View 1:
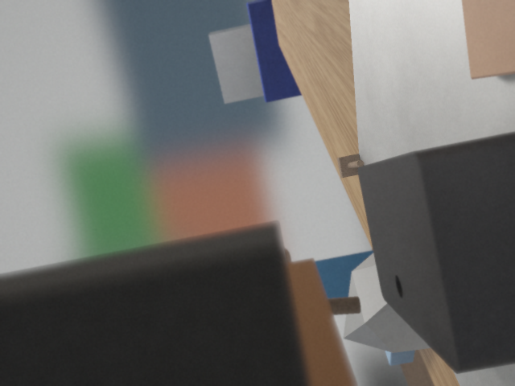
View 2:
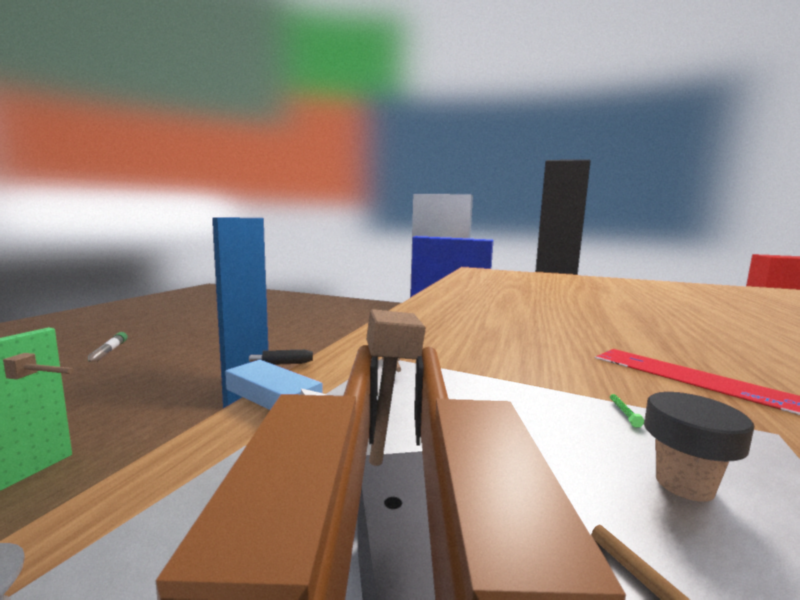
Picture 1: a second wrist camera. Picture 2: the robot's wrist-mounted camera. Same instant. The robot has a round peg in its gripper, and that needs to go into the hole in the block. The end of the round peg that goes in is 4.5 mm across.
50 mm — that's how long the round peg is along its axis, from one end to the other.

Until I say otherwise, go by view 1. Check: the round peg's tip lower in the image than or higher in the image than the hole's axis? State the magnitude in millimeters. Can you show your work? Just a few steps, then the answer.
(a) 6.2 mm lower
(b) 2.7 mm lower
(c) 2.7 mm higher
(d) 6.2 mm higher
Tip at (359, 304), hole at (399, 286)
Gap along the axis ≈ 9.6 mm
Pushed straight in, it lands at (394, 298)
Its miss has a component of 10.7 px toward the bottom of the picture
Scale that way ≈ 4.01 px/mm
Offset = 10.7 / 4.01 = 2.7 mm
Answer: b
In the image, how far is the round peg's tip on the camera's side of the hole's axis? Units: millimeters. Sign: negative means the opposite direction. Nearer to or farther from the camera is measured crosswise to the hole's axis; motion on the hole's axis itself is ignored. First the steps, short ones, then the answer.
View 1: tip at (359, 304), hole at (399, 286)
View 2: tip at (375, 462), hole at (393, 502)
Let g be the gap along the axis, d the offset away from view 1's camera, and s the offset downward in view 1
s ≈ 2.7 mm
In view 1 it looks 11.1 mm out along the axis: 0.98 g + 0.2 d = 11.1
In view 2 it looks -6.1 mm across the axis (right is positive): -0.42 d - 0.91 s = -6.1
Solving: g = 9.6 mm, d = 8.7 mm
Answer: -8.7
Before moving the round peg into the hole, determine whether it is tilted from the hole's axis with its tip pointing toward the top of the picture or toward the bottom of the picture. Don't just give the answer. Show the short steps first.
Tip at (359, 304)
10 mm back along its center line: (321, 307)
If it were straight, that would be at (322, 311)
The difference has a component of 4.1 px toward the top of the picture
At about 3.86 px/mm, that's 4.1 / 3.86 = 1.1 mm
Its tail end leans asin(1.1 / 10) = 6° that way, so its tip points toward the bottom of the picture
Answer: Down
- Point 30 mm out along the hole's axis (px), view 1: (280, 308)
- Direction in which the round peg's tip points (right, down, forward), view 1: [1.00, -0.08, -0.03]
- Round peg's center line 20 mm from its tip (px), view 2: (383, 406)
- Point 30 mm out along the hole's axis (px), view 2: (395, 415)
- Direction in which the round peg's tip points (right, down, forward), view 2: [-0.14, 0.97, 0.18]
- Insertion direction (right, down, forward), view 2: [-0.03, 0.98, 0.19]
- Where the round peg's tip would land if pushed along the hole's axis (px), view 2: (375, 488)
